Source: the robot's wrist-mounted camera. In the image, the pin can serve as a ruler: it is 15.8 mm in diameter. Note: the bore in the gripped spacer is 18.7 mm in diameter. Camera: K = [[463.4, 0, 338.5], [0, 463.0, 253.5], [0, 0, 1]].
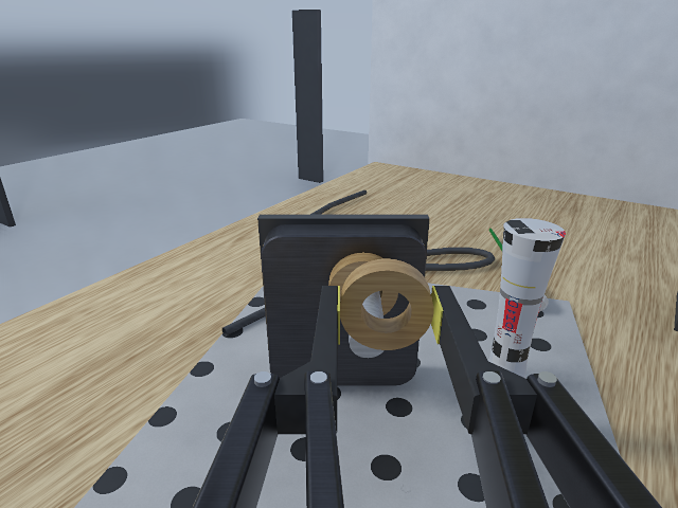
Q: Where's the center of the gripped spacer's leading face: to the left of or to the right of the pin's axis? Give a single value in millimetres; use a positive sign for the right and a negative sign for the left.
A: 9.1

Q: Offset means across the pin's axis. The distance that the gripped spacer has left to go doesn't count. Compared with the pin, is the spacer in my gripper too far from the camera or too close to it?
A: It's too close to the camera.

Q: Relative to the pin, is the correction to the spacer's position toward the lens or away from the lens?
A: Away from the lens

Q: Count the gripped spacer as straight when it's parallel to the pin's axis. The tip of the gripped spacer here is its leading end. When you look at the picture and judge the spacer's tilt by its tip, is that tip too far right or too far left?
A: The tip is too far right.

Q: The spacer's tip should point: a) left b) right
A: a

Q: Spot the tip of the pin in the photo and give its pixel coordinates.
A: (368, 342)

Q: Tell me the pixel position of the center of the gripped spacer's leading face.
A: (385, 298)

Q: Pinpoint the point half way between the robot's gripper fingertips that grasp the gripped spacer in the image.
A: (385, 301)

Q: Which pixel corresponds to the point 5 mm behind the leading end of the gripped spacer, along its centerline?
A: (385, 305)

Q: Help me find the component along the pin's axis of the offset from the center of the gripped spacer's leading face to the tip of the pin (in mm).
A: 3.0 mm

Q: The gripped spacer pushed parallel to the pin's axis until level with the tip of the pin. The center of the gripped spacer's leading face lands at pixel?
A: (384, 294)
